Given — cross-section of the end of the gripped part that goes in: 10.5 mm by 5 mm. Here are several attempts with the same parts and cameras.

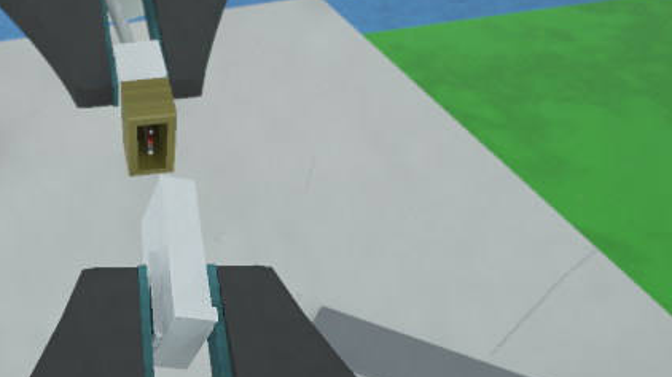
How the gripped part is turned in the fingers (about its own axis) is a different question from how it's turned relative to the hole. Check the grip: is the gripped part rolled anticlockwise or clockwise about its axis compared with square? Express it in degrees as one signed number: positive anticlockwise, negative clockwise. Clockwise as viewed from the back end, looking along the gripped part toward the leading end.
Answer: -13

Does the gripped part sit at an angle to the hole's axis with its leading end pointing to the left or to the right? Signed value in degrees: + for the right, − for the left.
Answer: 5
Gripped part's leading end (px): [166, 201]

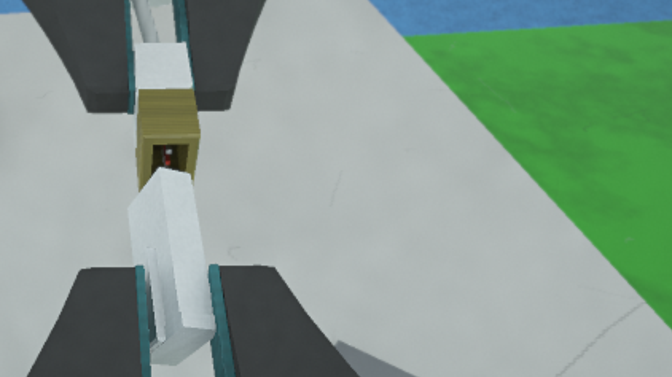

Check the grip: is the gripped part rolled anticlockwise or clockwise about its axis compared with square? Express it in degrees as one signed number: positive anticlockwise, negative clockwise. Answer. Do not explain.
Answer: -23

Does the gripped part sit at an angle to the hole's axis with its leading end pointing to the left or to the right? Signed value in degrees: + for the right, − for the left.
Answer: -1
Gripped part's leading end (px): [157, 190]

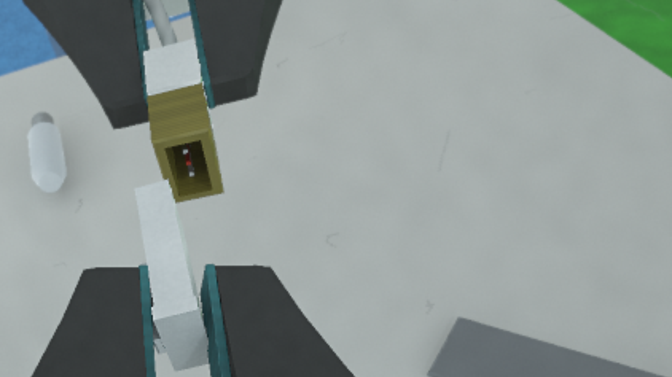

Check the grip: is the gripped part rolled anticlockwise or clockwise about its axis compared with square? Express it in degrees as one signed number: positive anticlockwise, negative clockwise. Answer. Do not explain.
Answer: 17

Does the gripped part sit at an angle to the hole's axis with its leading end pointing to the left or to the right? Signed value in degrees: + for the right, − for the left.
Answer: -4
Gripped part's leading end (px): [159, 207]
